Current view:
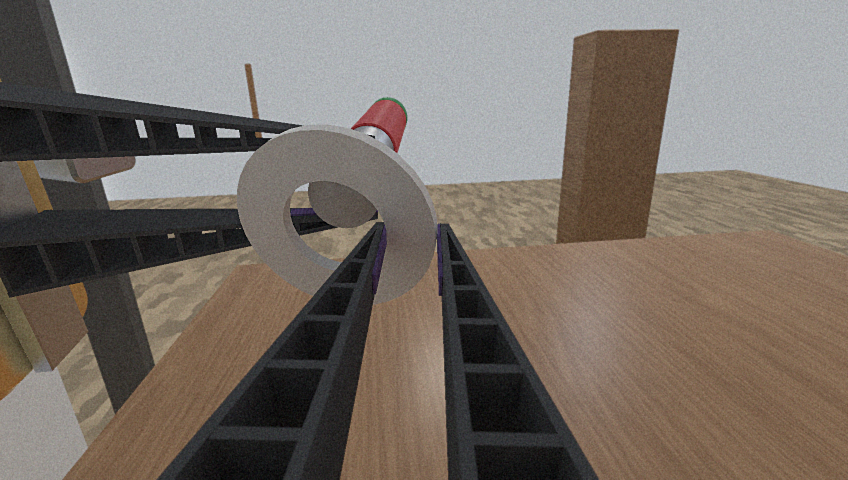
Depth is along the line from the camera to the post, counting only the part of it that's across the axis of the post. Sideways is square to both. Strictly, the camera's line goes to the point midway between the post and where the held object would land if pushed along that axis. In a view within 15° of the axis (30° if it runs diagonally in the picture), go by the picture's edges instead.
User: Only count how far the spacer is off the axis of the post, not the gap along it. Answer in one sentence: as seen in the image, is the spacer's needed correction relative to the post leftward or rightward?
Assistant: Its needed correction is leftward.

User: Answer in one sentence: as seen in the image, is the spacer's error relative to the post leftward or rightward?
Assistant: Its error is rightward.

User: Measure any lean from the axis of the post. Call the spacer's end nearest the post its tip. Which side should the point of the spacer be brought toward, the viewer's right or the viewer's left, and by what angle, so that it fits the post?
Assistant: The viewer's left, 3°

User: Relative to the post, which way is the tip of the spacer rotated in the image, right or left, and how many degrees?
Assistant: Right, 3 degrees

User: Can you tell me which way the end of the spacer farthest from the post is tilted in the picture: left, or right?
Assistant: Left

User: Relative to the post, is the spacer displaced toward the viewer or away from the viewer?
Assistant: Away from the viewer

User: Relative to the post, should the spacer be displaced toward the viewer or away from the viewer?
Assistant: Toward the viewer

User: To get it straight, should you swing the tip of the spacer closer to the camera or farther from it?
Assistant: farther
